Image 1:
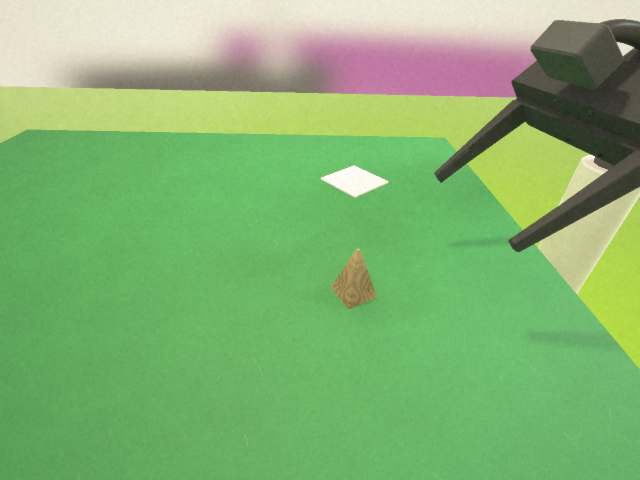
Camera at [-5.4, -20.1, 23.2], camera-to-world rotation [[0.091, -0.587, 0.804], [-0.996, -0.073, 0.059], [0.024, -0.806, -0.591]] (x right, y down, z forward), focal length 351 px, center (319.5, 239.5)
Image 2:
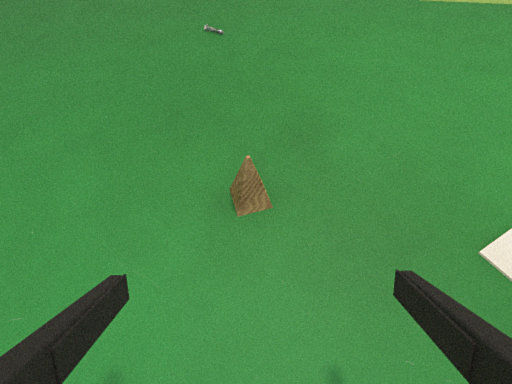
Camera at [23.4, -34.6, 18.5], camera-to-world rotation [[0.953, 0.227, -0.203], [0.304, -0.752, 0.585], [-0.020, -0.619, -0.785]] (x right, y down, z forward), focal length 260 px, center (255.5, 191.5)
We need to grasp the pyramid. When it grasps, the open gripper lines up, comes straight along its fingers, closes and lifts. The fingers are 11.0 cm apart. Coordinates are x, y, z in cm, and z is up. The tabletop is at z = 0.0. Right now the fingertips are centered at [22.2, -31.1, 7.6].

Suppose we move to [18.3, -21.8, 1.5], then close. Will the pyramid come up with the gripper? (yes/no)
yes
